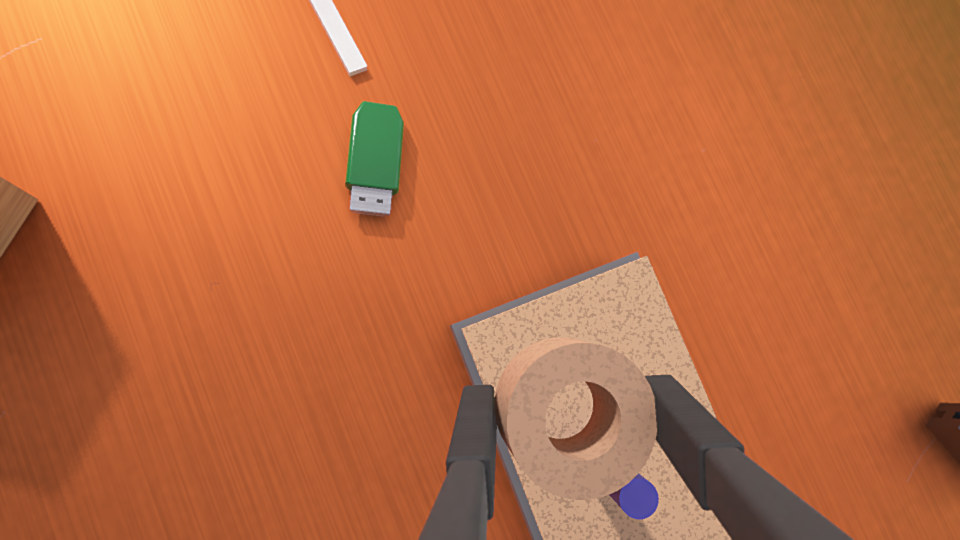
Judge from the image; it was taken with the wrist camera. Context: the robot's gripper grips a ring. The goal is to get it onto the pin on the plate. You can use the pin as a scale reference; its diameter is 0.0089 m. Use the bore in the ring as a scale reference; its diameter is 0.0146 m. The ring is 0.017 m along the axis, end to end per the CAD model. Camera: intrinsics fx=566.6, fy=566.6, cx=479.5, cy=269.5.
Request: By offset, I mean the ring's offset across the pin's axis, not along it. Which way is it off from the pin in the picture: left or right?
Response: Left
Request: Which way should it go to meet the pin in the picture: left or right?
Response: Right
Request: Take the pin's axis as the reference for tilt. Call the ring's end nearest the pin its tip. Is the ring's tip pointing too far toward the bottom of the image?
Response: No
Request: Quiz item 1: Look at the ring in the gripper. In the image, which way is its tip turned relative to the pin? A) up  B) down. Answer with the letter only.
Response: A
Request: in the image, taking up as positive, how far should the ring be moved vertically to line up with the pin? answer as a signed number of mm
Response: -21.7 mm
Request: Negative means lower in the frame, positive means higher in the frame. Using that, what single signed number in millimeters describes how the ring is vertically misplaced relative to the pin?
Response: +21.7 mm
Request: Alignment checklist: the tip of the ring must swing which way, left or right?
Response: right
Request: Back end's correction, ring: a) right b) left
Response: b
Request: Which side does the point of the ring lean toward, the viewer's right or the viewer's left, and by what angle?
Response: The viewer's left, 5°
